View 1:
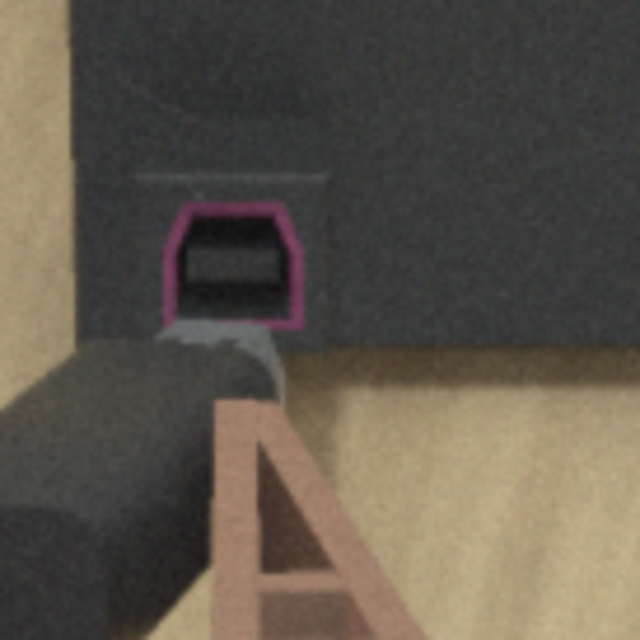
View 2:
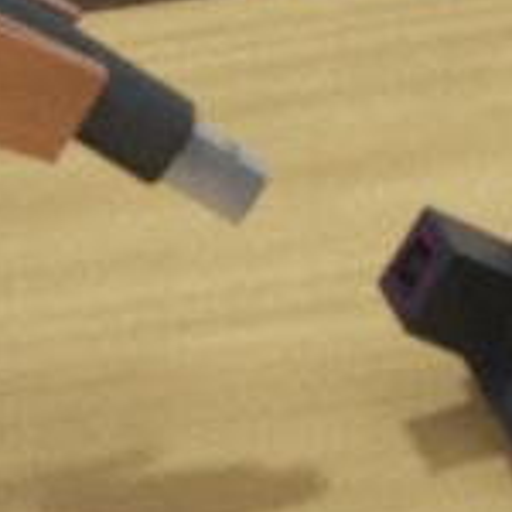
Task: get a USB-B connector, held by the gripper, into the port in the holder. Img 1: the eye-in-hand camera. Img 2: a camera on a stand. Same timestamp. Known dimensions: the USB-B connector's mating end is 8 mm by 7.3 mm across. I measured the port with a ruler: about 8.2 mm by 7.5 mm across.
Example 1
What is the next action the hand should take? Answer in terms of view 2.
Tilt the USB-B connector's tail end 8° down in the image and 12° towards the camera, pivoting on its tip. Move the USB-B connector 0.5 mm towards the camera. Then push it straight in.
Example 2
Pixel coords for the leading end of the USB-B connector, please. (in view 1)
x=222, y=378
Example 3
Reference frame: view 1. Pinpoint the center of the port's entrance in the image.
x=233, y=267
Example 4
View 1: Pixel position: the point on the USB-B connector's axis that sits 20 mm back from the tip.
x=134, y=461
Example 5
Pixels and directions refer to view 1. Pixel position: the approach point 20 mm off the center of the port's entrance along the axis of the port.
x=232, y=355
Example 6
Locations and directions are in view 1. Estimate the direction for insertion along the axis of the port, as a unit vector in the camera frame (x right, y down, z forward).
[-0.03, -0.34, 0.94]
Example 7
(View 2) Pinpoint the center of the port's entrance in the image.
x=413, y=266
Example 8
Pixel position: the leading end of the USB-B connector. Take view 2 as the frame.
x=253, y=194
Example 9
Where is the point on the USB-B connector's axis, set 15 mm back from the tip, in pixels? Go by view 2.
x=154, y=133
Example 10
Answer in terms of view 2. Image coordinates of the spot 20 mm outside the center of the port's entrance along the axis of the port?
x=286, y=211
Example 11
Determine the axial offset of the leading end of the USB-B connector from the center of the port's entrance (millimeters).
25.0
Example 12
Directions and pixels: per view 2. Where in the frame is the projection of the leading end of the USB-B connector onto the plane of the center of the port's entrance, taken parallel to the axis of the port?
x=412, y=264
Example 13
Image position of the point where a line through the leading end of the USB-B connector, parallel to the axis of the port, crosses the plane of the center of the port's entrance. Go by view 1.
x=224, y=265
